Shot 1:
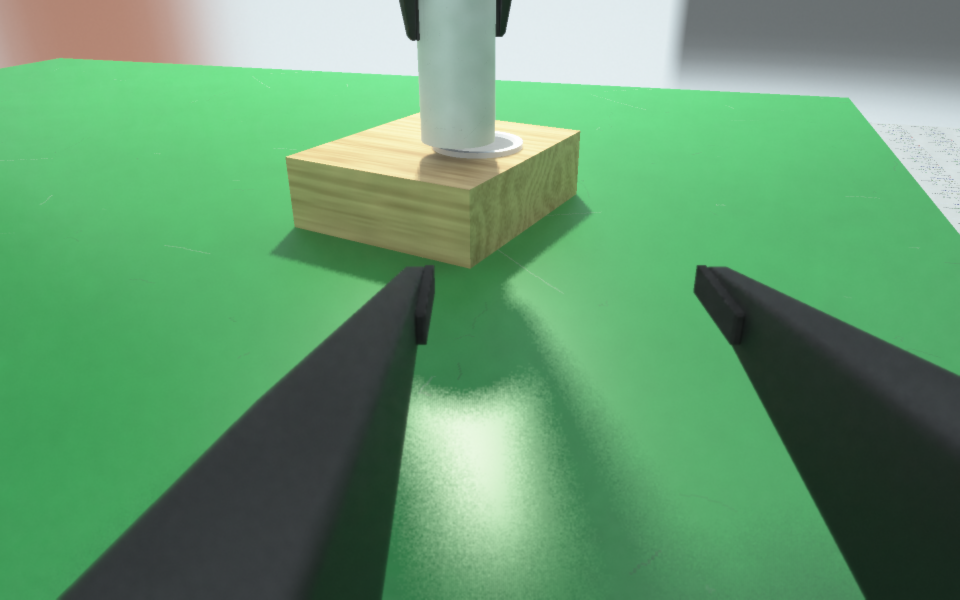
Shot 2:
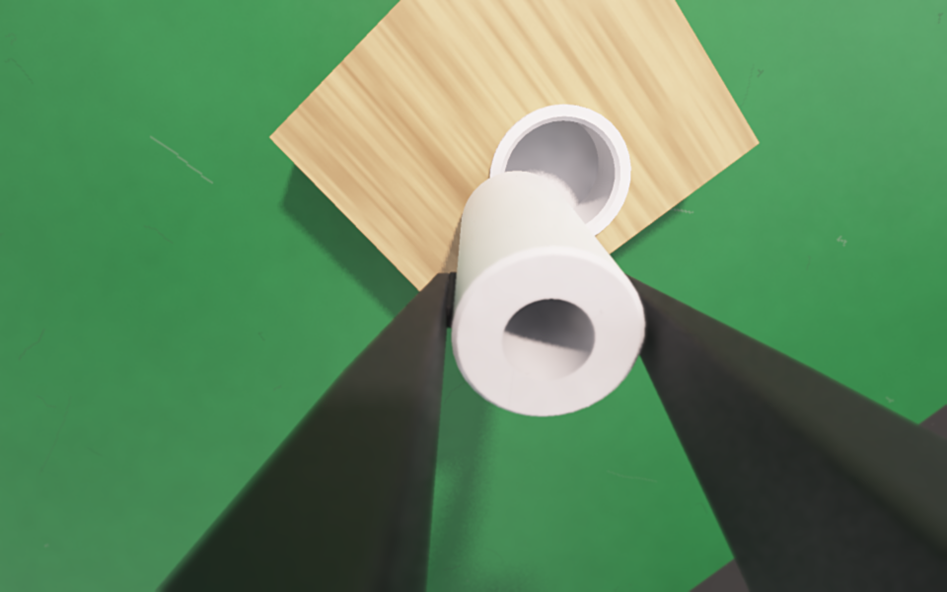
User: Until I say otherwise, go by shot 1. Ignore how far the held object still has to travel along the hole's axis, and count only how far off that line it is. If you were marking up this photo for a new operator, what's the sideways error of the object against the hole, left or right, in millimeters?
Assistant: Left, 8.6 mm
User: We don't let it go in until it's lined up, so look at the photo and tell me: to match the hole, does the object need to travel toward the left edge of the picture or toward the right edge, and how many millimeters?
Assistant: Toward the right edge, 8.6 mm
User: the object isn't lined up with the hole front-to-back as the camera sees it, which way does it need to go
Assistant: back, away from the camera
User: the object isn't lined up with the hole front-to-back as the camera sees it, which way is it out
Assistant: forward, toward the camera
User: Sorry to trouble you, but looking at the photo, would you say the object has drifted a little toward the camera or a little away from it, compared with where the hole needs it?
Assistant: toward
